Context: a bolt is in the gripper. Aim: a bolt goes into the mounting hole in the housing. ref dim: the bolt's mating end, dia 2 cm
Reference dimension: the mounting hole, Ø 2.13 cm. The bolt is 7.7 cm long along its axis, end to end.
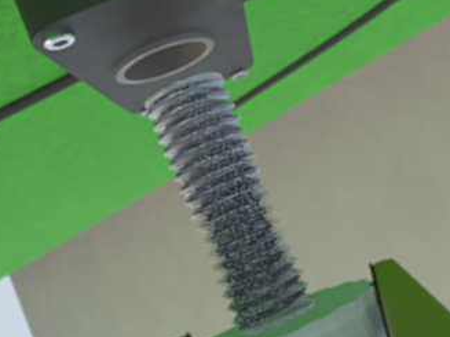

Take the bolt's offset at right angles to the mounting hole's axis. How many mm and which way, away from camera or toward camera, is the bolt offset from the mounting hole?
5.5 mm toward the camera.
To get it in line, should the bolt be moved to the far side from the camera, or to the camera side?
To the far side from the camera, 5.5 mm.
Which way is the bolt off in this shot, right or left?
It's off to the right.
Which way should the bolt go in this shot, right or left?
It should go left.
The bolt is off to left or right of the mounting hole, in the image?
Right
